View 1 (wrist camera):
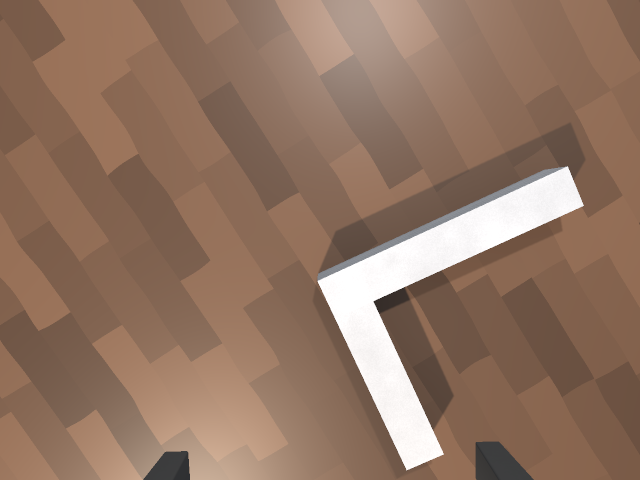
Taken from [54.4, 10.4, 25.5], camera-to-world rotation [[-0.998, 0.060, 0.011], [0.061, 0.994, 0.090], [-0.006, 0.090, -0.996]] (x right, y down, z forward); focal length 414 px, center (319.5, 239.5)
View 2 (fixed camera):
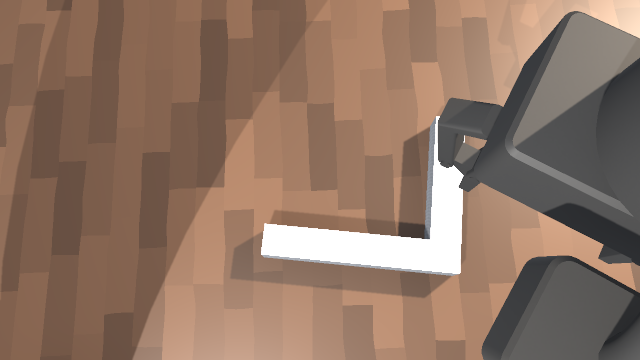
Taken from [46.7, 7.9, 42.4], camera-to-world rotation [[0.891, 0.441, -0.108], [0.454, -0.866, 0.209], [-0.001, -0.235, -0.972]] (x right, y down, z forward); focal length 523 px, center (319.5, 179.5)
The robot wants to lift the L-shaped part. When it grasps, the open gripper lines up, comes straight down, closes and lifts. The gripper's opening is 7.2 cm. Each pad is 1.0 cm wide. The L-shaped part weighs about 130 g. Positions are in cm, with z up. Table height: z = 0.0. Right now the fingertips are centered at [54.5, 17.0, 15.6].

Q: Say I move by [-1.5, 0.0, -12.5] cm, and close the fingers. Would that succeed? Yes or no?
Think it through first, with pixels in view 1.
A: Open fingertips: [289, 322] and [419, 318]
Their height above the table: 3.0 cm
Way in: clear.
Between the pads: nothing. They close 0.6 cm short of it.
Answer: No
